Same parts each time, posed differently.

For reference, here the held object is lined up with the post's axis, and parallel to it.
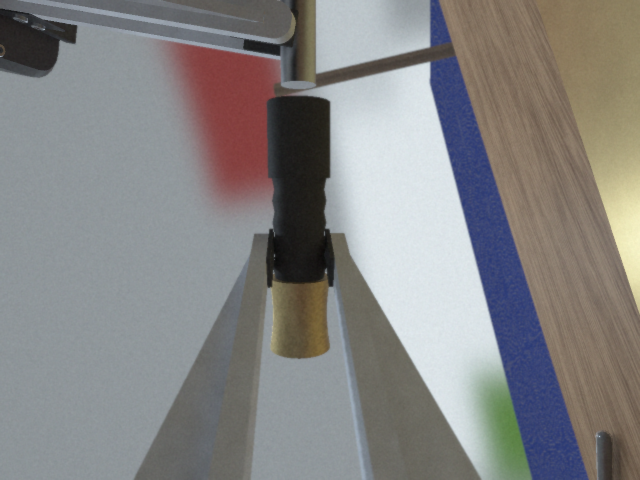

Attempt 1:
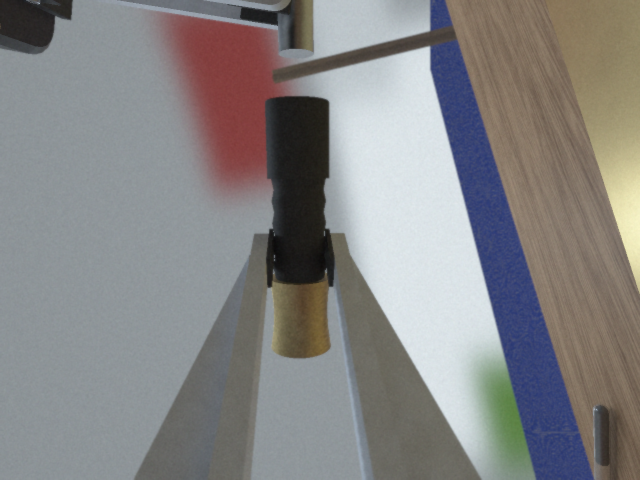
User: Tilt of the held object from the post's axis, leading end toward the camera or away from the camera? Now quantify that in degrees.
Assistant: 0°
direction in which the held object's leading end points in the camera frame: [-0.01, -0.99, -0.16]

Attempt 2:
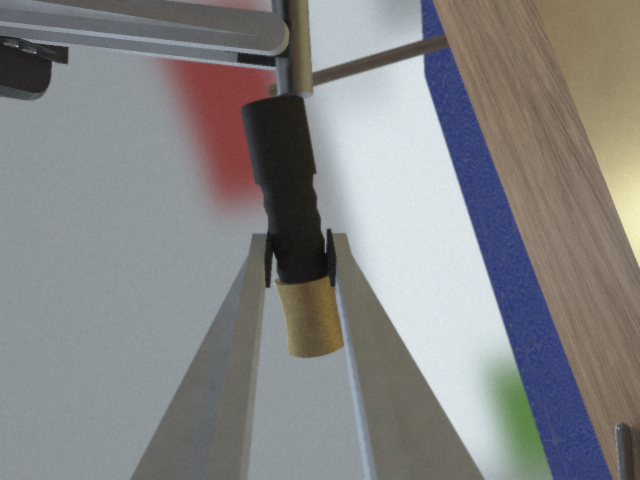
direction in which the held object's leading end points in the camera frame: [-0.18, -0.97, -0.14]

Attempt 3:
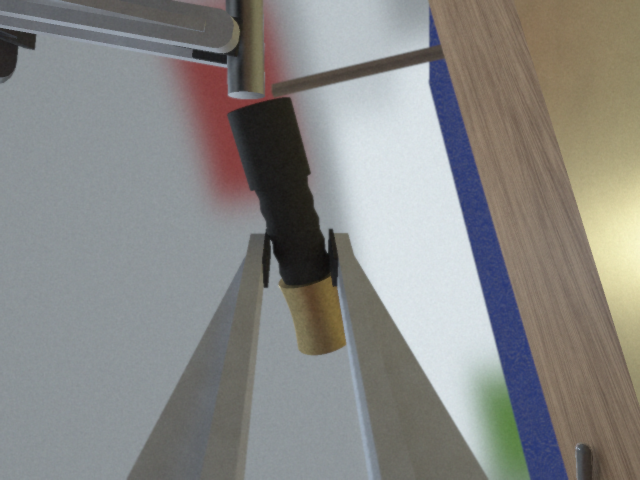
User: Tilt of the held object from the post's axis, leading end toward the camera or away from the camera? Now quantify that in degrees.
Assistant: toward, 4°
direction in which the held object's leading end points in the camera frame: [-0.26, -0.94, -0.24]

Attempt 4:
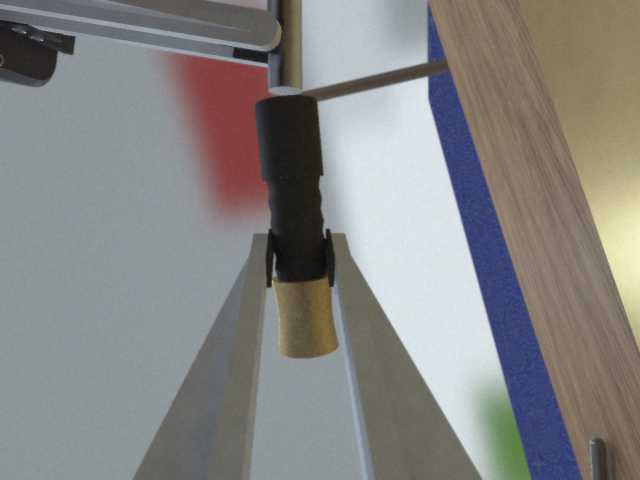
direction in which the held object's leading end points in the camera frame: [-0.09, -0.99, -0.11]

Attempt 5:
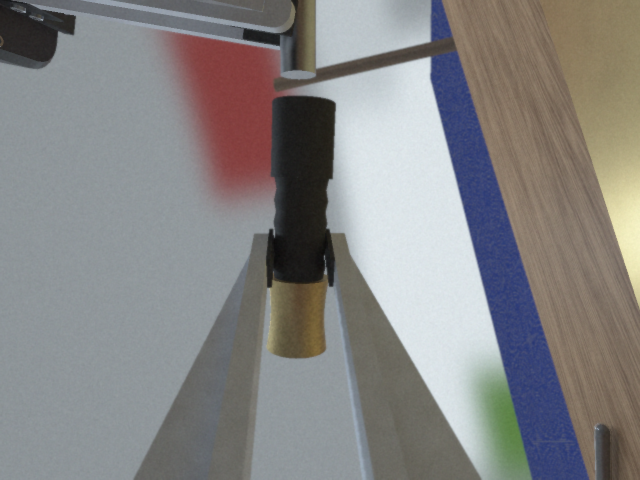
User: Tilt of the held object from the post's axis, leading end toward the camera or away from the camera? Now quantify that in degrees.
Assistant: away, 1°
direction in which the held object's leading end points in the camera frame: [0.04, -0.99, -0.13]

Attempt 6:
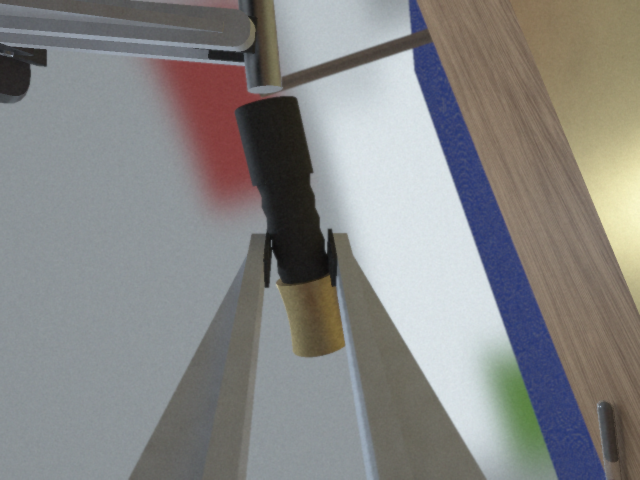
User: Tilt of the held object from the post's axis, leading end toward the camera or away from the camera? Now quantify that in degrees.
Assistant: 0°
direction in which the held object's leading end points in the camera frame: [-0.22, -0.96, -0.16]

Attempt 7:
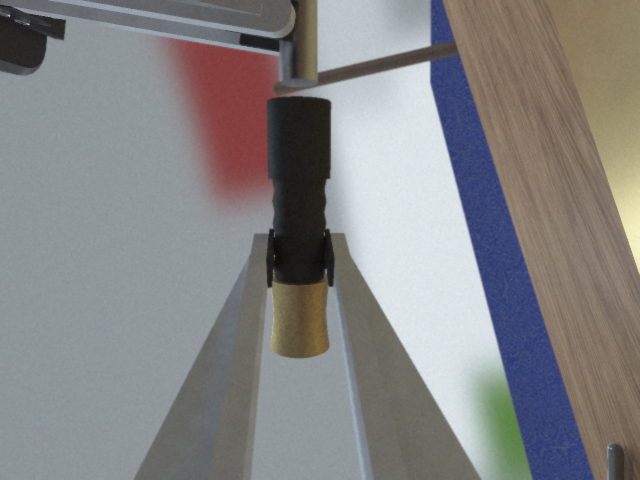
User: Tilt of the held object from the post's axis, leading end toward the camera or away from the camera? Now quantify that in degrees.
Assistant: toward, 2°
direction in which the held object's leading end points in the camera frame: [0.00, -0.98, -0.18]
